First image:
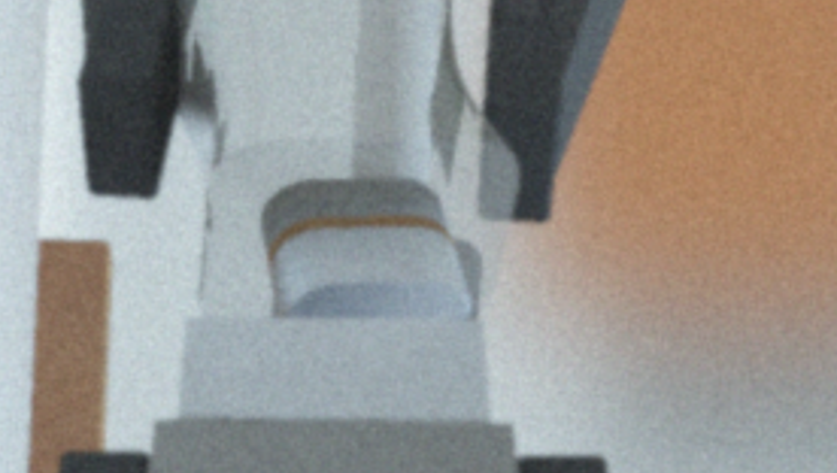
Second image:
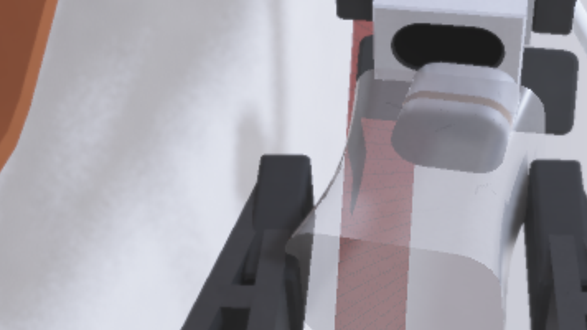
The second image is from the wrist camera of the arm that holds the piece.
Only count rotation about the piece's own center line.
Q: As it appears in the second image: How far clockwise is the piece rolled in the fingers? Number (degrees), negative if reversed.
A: -6
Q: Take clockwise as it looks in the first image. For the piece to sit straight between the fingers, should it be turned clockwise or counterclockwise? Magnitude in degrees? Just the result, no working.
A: 6° counterclockwise
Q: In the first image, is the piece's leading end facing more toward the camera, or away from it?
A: toward
